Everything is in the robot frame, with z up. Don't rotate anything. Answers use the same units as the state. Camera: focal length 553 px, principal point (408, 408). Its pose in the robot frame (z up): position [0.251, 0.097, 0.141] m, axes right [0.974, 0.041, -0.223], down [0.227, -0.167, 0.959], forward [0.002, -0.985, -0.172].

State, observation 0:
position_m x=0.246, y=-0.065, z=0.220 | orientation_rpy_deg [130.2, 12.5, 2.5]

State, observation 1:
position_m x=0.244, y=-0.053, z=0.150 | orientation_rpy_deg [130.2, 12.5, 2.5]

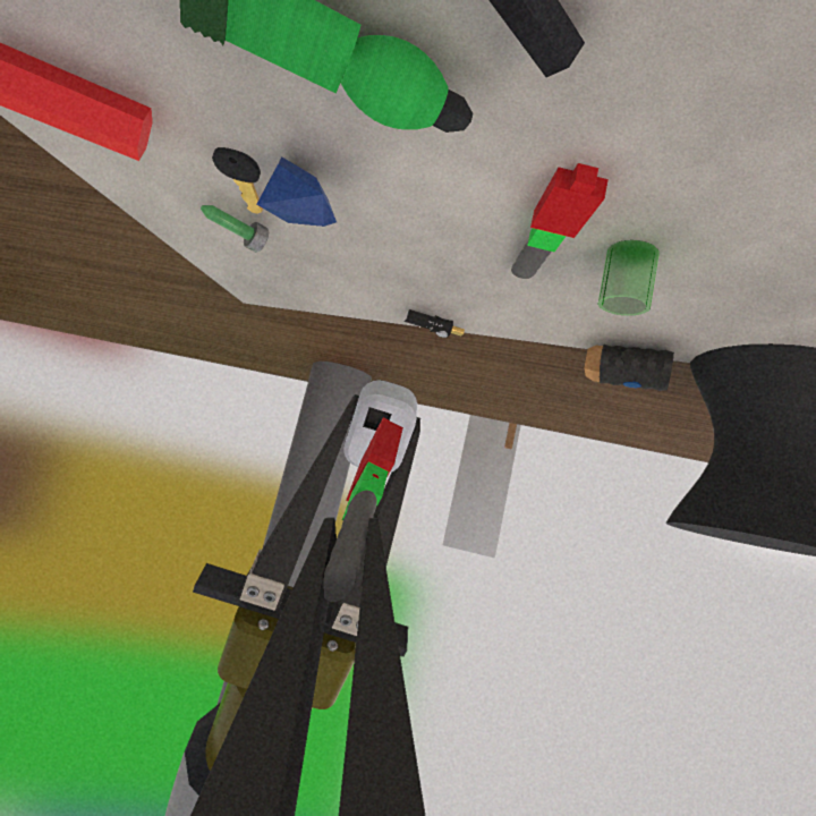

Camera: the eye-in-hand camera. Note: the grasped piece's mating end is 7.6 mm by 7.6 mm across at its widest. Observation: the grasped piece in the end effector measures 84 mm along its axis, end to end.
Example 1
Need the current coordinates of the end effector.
x=0.244, y=-0.053, z=0.150
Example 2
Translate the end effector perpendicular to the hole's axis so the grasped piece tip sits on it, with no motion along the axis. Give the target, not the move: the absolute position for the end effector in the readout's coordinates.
x=0.240, y=-0.053, z=0.151
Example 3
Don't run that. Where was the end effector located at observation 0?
x=0.246, y=-0.065, z=0.220
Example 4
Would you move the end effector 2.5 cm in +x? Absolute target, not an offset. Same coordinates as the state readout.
x=0.269, y=-0.053, z=0.150
